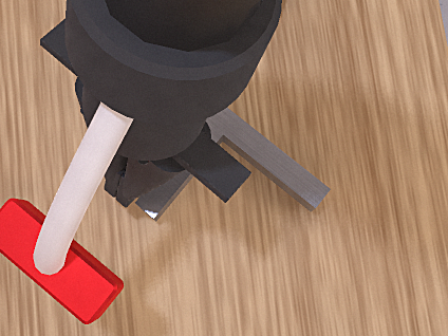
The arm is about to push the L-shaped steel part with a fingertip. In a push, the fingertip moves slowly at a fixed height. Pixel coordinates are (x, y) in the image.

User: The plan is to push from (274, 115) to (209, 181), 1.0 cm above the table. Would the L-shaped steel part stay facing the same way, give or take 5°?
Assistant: Yes.
